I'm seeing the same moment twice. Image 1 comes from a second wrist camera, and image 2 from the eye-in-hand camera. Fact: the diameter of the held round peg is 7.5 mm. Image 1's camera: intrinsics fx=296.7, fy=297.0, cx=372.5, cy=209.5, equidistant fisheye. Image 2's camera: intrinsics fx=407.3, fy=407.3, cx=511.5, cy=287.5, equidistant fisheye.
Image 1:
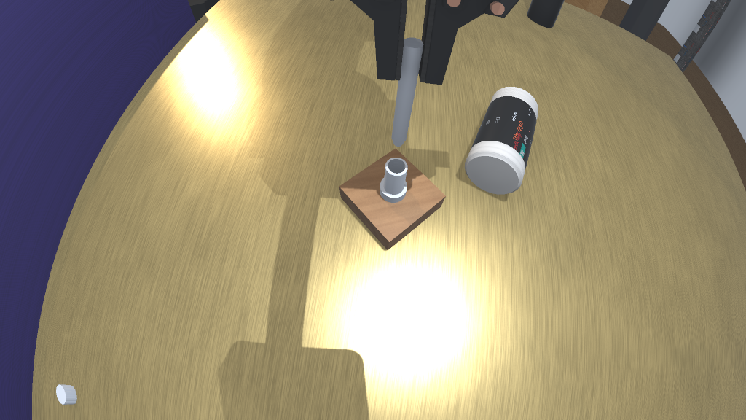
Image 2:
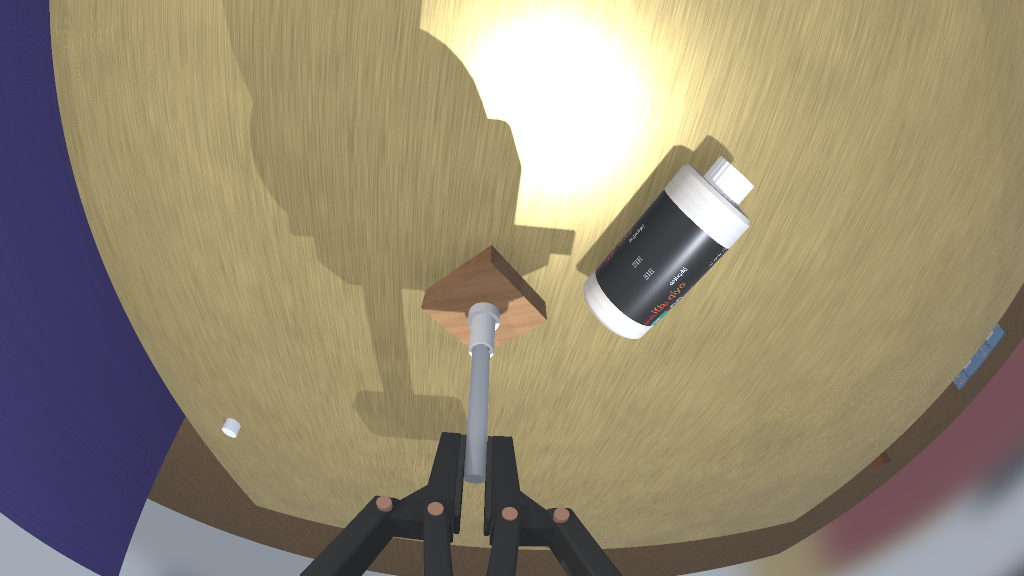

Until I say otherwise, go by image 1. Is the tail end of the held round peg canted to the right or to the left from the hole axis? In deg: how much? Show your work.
Tip at (398, 143)
50 mm back along its center line: (410, 65)
If it were straight, that would be at (408, 64)
The difference has a component of 1.8 px to the right
At about 2.57 px/mm, that's 1.8 / 2.57 = 0.7 mm
Its tail end leans asin(0.7 / 50) = 1° that way, so its tip points to the left
Answer: 1 degree right
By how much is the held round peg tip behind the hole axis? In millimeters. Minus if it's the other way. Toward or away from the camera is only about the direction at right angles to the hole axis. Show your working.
Image 1: tip at (398, 143), hole at (396, 166)
Image 2: tip at (481, 347), hole at (481, 352)
Let g be the gap along the axis, d the offset away from image 1's camera, and s the offset to the right in image 1
s ≈ -1.0 mm
In image 1 it looks 11.9 mm out along the axis: 0.57 g + 0.82 d = 11.9
In image 2 it looks -1.9 mm out along the axis: 0.73 g - 0.68 d + 0.06 s = -1.9
Solving: g = 6.7 mm, d = 9.9 mm
Answer: 9.9
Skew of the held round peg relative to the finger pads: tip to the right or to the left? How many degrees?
1 degree left
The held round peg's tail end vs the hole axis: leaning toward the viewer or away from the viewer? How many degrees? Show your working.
Tip at (398, 143)
50 mm back along its center line: (410, 65)
If it were straight, that would be at (408, 64)
The difference has a component of 0.9 px toward the viewer
At about 1.43 px/mm, that's 0.9 / 1.43 = 0.6 mm
Its tail end leans asin(0.6 / 50) = 1° that way, so its tip points away from the viewer
Answer: 1 degree toward
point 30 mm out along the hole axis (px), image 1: (402, 127)
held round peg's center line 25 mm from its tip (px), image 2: (478, 394)
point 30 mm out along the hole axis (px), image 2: (477, 405)
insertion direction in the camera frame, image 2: [0.00, -0.61, 0.79]
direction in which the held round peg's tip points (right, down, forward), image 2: [-0.01, -0.62, 0.78]
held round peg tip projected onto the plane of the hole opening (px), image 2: (482, 336)
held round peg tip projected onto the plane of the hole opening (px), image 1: (396, 150)
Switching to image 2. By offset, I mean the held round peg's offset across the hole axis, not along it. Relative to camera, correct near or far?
Far
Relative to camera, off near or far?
Near
